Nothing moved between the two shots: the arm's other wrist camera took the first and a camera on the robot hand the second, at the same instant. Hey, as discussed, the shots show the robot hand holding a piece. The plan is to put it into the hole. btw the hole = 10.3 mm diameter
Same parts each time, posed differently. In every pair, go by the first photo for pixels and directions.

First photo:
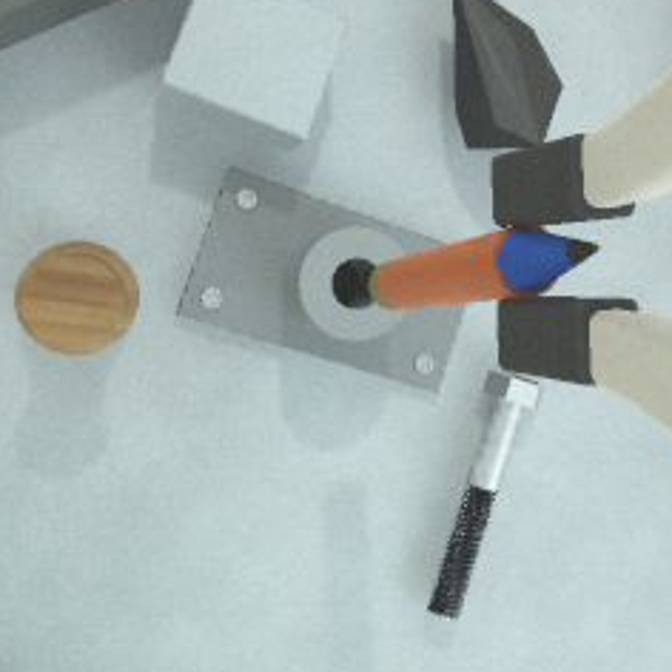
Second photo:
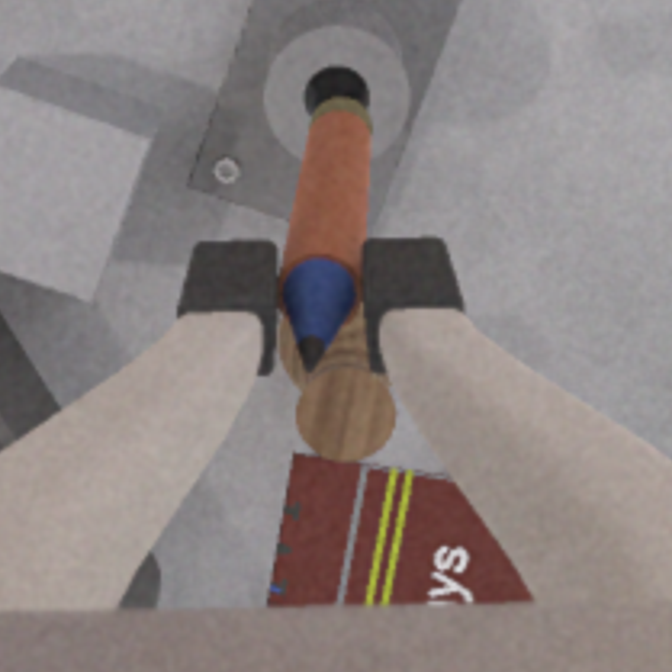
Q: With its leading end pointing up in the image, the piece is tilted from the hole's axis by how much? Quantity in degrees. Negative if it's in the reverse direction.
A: -3

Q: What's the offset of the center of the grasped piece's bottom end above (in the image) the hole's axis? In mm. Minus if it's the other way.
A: 0
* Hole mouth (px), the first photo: [357, 283]
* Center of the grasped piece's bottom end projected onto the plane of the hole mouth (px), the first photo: [364, 285]
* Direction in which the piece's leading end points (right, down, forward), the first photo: [-0.37, 0.10, 0.92]

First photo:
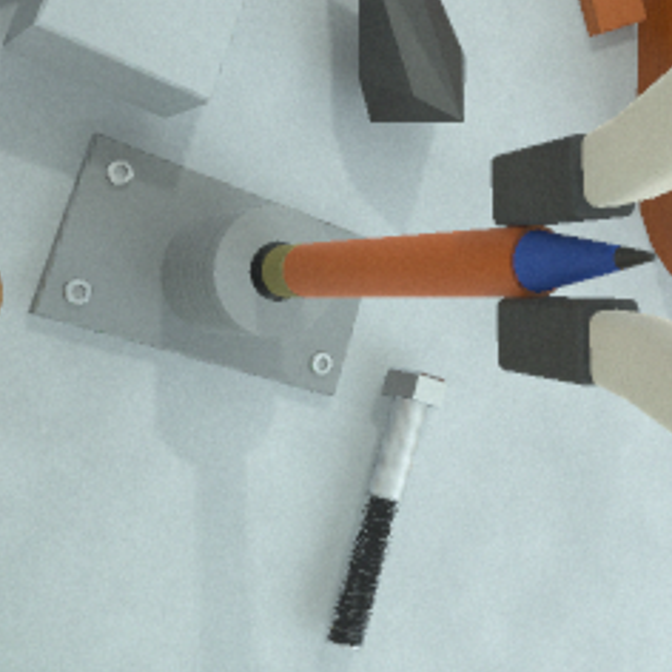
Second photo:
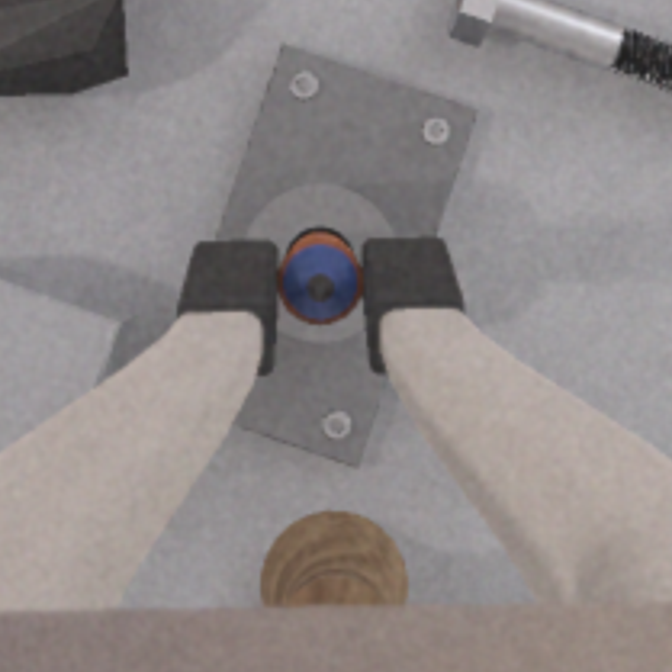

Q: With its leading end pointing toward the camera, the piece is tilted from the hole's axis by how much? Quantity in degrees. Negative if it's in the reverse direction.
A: 0

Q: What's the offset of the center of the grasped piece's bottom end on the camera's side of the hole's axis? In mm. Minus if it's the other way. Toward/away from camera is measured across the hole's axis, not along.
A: 0
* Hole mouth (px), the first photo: [278, 271]
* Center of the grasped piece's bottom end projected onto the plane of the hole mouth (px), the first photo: [278, 271]
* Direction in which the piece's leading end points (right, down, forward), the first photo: [-0.64, 0.05, 0.77]

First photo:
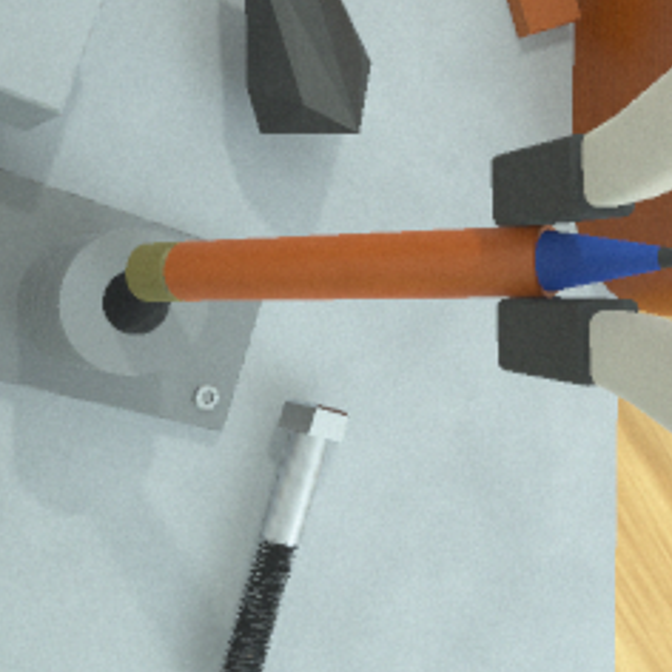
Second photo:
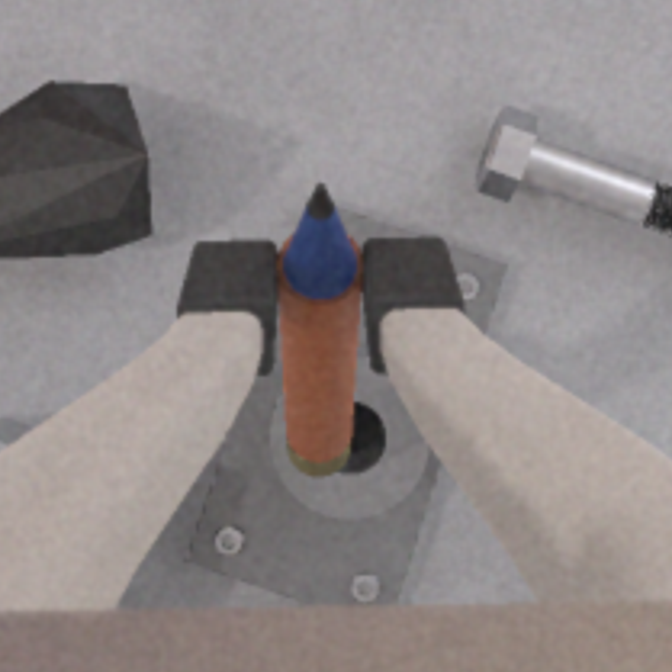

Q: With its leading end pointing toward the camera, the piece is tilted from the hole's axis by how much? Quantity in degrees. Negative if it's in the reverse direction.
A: 23

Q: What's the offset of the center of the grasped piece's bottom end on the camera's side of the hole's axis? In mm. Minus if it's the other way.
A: 1
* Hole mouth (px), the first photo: [137, 301]
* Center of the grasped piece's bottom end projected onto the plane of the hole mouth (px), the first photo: [132, 272]
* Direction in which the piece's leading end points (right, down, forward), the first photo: [-0.89, 0.04, 0.45]

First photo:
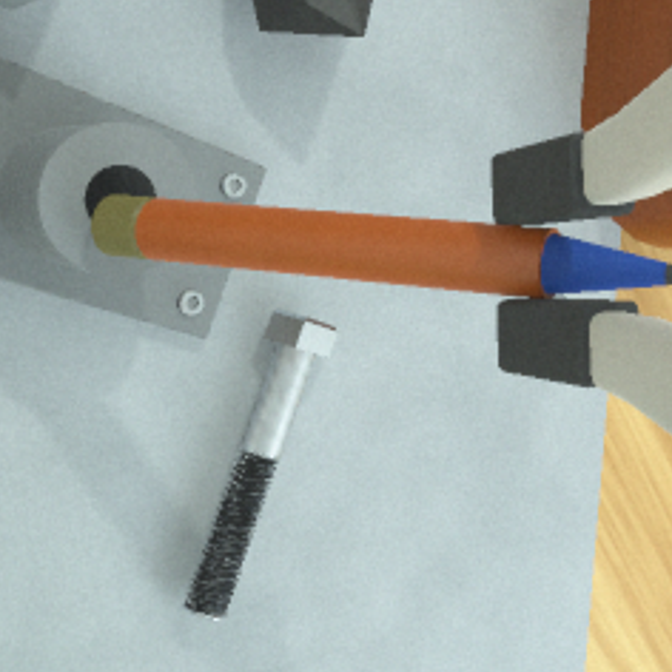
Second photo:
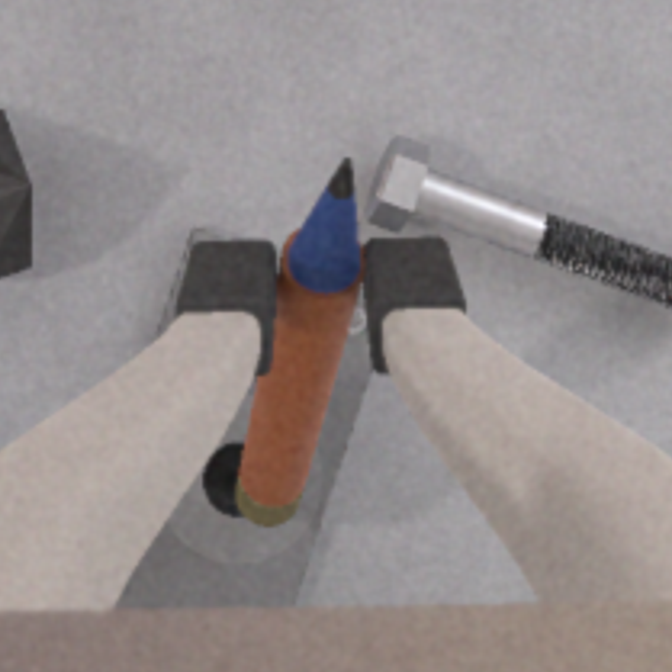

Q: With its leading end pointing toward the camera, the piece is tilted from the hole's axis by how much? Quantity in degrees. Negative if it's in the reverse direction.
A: 29

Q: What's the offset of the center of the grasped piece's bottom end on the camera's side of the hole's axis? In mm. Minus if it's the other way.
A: 2
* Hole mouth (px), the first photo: [121, 199]
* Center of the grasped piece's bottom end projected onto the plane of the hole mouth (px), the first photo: [104, 224]
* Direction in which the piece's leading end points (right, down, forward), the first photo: [-0.93, -0.07, 0.35]

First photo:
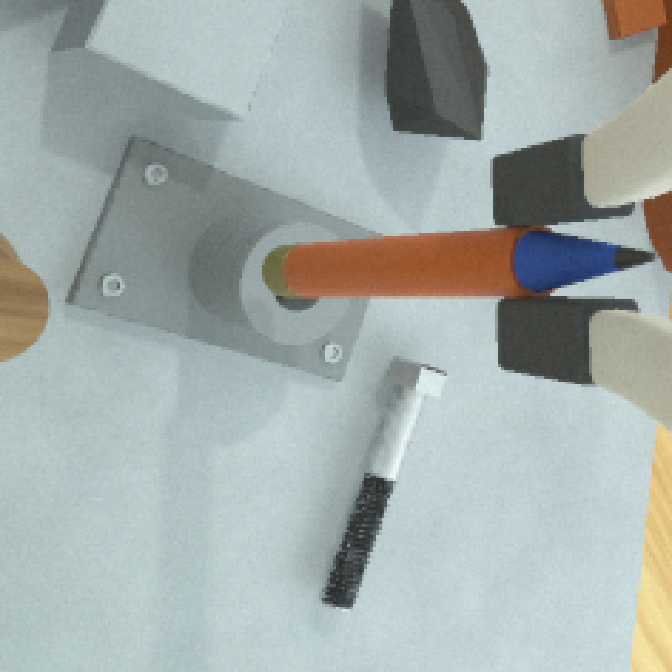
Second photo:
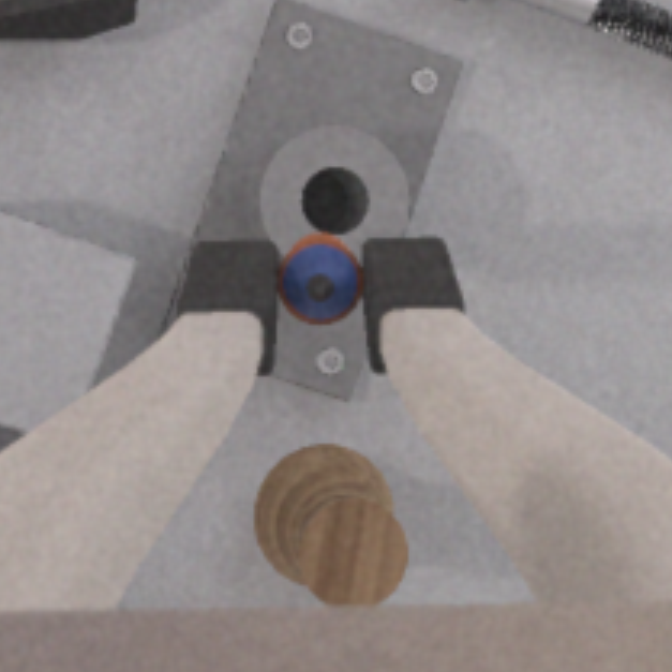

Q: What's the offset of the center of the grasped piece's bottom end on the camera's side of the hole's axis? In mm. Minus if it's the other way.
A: 10
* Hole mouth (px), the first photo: [299, 283]
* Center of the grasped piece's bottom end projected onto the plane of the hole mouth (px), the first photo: [254, 263]
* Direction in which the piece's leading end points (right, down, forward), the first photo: [-0.64, 0.05, 0.77]

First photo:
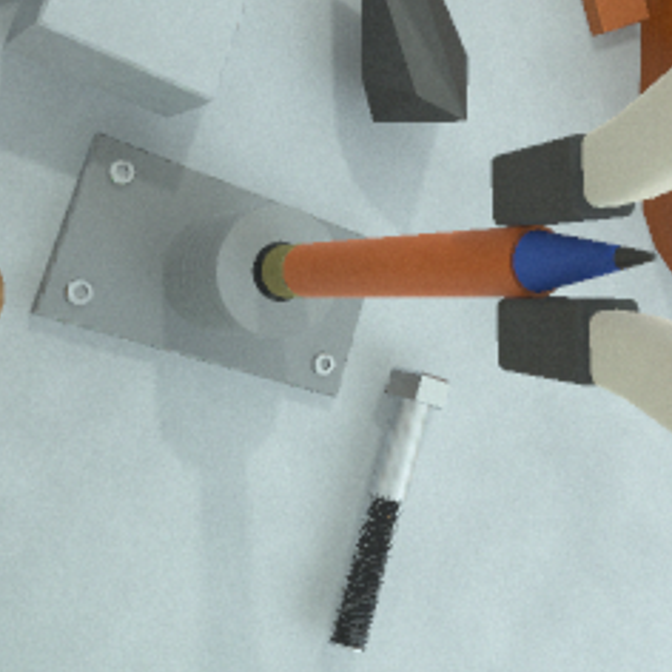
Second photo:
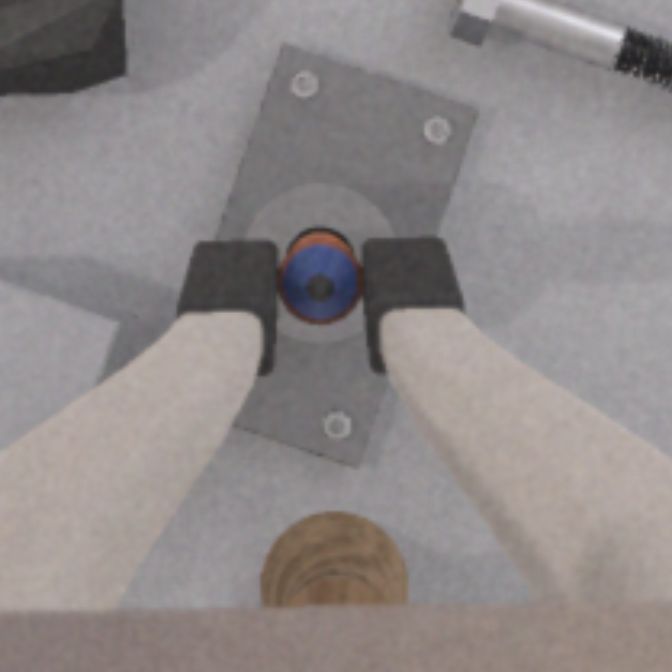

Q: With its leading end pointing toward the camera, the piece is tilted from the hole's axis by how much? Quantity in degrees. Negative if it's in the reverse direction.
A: 0

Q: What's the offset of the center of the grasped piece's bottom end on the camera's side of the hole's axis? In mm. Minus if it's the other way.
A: 0
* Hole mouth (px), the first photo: [281, 271]
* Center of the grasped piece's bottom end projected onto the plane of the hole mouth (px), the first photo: [281, 271]
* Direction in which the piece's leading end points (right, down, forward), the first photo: [-0.64, 0.05, 0.77]
